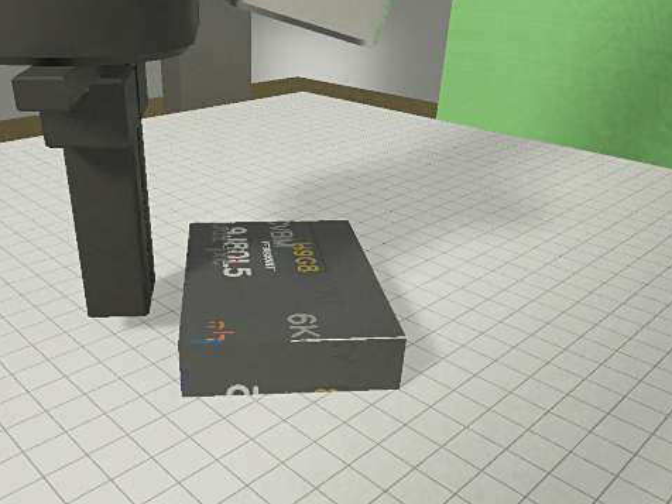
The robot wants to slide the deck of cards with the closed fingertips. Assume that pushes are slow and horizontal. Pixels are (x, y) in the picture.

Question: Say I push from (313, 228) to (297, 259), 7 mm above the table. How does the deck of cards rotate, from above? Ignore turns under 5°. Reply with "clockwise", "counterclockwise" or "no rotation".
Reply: no rotation
